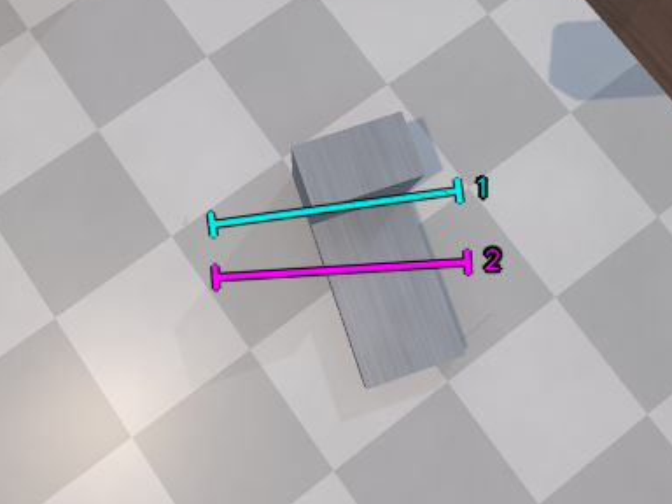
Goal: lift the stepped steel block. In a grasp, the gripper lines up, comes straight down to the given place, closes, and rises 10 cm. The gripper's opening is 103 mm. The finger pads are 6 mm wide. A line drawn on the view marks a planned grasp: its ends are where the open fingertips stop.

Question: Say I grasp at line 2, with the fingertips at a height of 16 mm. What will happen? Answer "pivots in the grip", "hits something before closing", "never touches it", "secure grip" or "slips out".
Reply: never touches it
